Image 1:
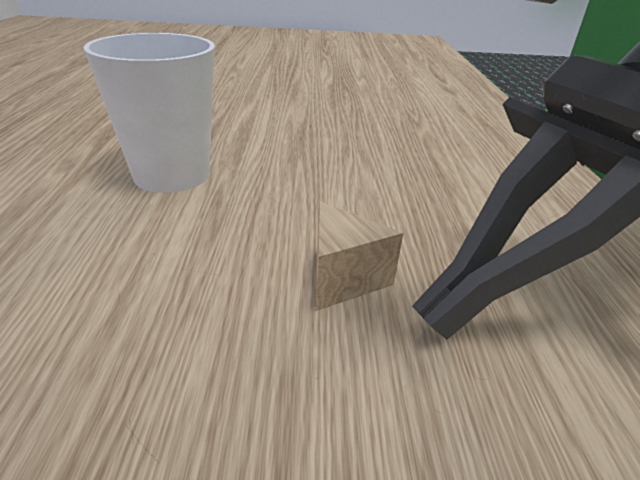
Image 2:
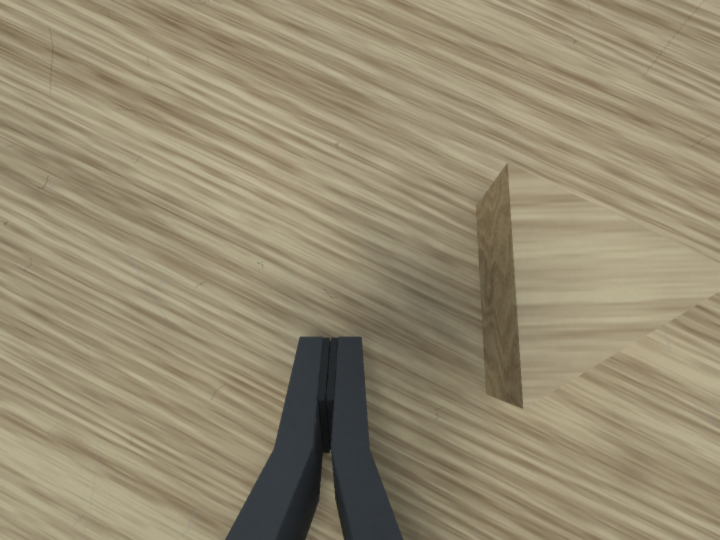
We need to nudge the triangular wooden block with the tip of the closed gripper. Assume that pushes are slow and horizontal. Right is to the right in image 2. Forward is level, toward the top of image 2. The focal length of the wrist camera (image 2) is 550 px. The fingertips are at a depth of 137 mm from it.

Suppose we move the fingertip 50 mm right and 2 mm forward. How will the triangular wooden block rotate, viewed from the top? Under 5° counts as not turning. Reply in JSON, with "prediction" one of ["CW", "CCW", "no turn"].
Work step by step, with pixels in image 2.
The push goes from (332, 365) to (535, 358).
In image 2, it goes mostly right.
The center of mass is at (561, 289). Projected to the push's height, it's at (549, 293).
The push's line passes below the center of mass.
Pushing right, below the center of mass, turns it counterclockwise.
Answer: {"prediction": "CCW"}
